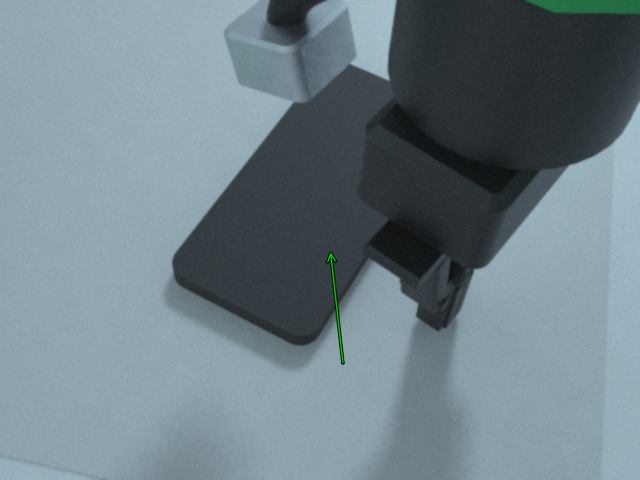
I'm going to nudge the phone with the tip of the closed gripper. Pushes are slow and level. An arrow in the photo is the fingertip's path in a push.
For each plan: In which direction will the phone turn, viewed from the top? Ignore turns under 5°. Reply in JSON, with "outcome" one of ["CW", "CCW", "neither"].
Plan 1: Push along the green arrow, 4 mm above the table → {"outcome": "CW"}
